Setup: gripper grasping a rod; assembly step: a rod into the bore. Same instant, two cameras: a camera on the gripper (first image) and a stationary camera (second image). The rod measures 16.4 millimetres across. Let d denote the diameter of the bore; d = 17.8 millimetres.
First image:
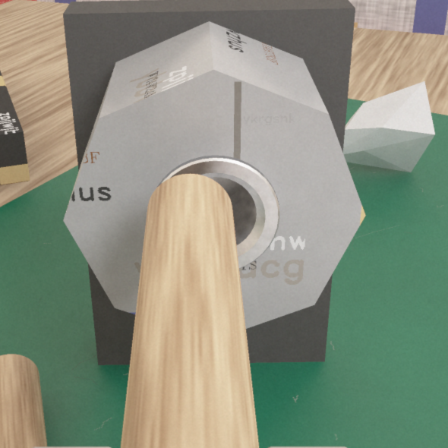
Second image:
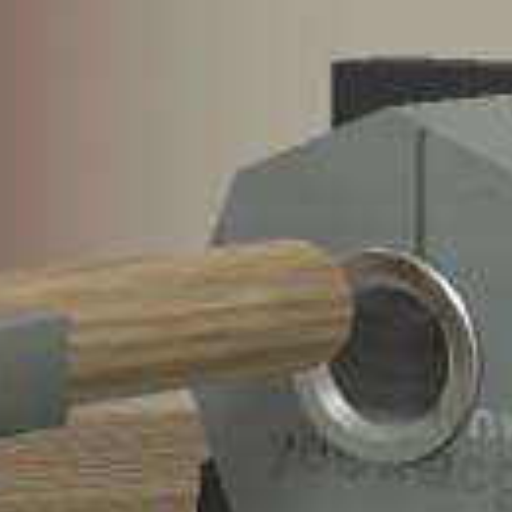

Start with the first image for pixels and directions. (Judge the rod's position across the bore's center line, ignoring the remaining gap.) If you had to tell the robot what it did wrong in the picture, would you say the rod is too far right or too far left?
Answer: I'd say it's too far left.

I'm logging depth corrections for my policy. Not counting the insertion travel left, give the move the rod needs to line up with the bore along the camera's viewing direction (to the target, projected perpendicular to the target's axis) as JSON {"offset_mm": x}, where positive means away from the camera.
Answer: {"offset_mm": 7.3}

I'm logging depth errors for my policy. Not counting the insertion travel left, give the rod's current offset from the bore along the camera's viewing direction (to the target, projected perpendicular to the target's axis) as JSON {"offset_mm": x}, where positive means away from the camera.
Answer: {"offset_mm": -7.3}
